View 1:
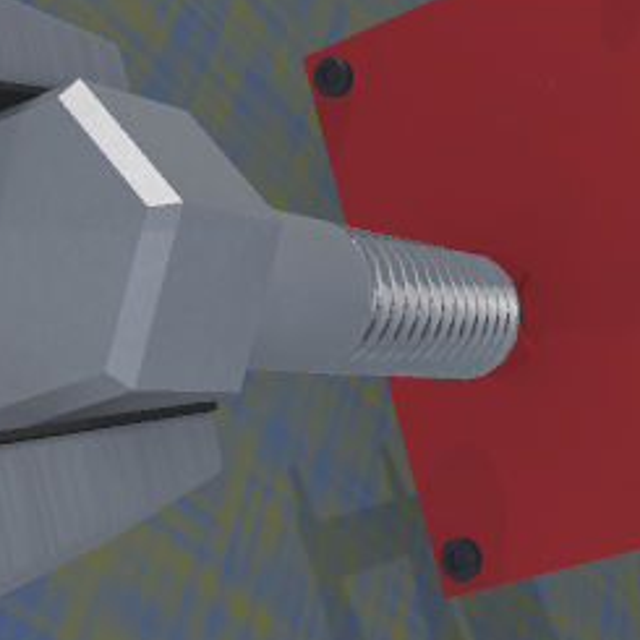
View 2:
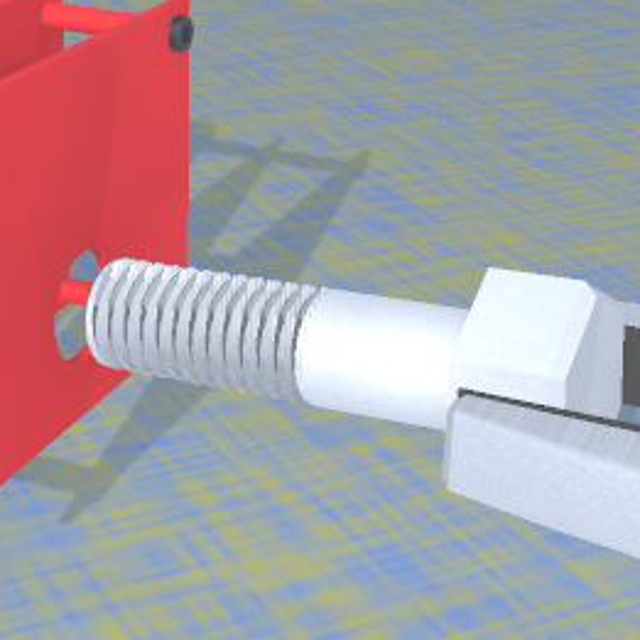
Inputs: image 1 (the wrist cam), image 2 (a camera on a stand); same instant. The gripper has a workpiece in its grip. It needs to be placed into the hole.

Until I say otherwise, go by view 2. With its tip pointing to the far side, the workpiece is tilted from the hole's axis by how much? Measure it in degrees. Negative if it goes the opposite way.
6.8
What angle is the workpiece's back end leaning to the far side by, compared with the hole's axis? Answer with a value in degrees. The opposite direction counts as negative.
-6.8
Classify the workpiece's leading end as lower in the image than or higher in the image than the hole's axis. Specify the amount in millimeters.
Higher, 0.1 mm
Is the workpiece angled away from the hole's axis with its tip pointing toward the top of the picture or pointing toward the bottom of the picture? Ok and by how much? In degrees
Down, 1.8°
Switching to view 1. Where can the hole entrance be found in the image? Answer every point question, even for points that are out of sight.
(485, 315)
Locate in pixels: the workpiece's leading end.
(466, 316)
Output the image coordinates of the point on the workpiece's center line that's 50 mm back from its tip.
(262, 289)
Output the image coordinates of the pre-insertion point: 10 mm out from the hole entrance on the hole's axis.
(451, 318)
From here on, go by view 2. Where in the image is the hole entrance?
(84, 306)
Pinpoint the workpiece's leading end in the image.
(114, 311)
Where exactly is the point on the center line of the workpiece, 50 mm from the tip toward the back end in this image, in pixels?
(373, 355)
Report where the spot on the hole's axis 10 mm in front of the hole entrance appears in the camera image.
(135, 316)
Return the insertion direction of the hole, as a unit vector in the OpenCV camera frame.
[-0.92, -0.19, 0.35]
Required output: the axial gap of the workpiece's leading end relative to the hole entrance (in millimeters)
6.0 mm
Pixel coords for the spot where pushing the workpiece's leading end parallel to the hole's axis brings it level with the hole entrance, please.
(84, 305)
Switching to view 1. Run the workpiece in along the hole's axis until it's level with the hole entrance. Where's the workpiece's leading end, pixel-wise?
(486, 315)
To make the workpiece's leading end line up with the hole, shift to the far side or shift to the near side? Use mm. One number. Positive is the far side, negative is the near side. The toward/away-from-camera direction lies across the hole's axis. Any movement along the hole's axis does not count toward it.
0.1
